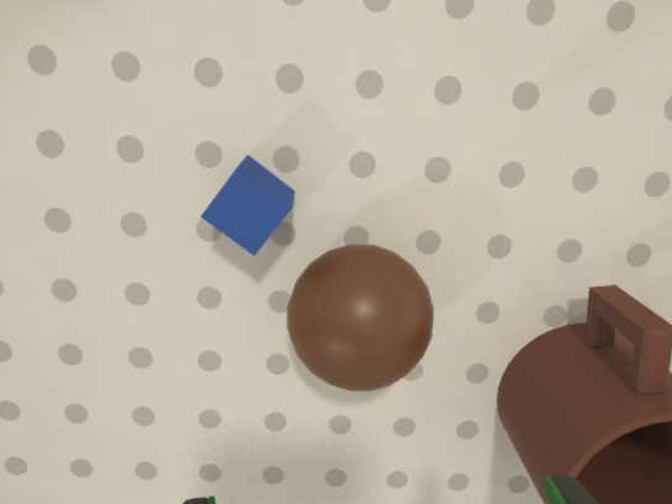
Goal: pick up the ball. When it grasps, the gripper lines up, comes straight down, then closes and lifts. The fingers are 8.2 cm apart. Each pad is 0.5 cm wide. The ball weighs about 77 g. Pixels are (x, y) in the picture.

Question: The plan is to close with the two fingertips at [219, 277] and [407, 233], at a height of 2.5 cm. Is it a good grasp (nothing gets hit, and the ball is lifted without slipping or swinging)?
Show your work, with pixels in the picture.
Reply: Way in: clear.
The fingers overlap it by 2.0 cm from their tips.
They only catch its edge, so the first finger pushes it aside.
Answer: No.
